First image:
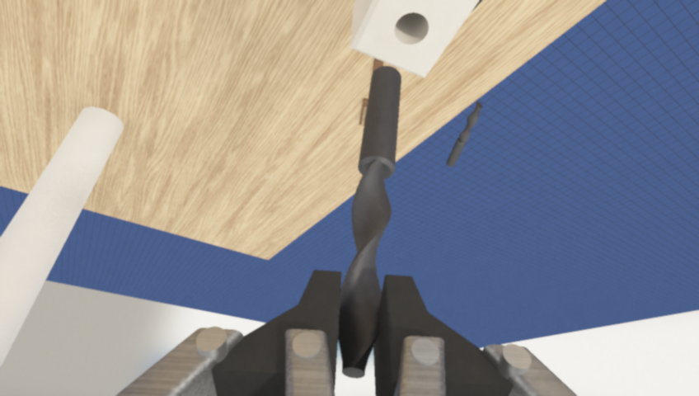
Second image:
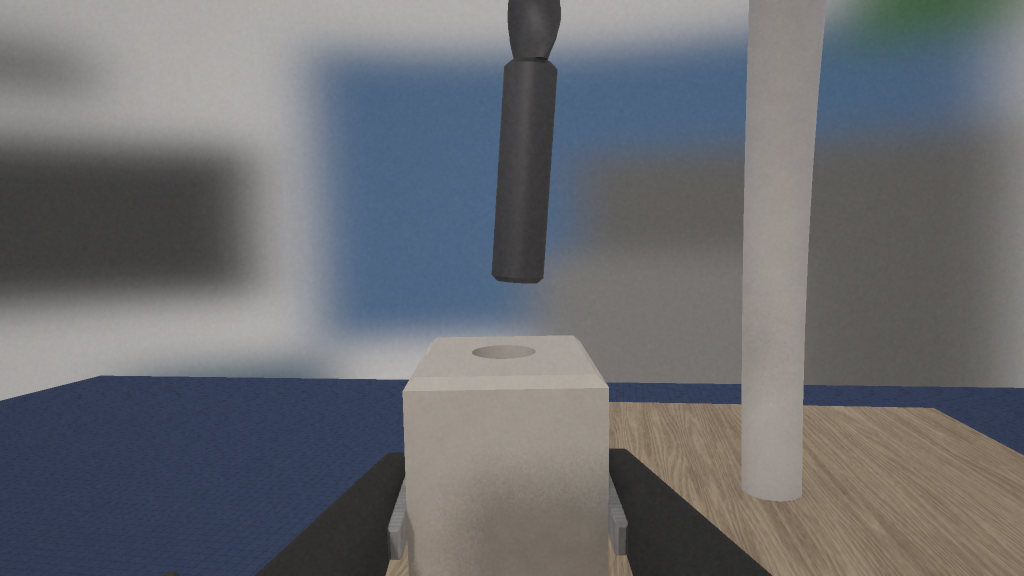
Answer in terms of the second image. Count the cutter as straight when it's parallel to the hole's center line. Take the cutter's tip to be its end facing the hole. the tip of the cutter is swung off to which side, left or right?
left

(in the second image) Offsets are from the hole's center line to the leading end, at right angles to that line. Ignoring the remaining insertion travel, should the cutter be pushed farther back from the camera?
No.

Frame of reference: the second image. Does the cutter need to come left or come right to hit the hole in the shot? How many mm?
Left, 2.8 mm

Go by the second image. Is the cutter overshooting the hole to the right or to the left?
right

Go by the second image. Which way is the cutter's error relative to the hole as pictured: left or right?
Right
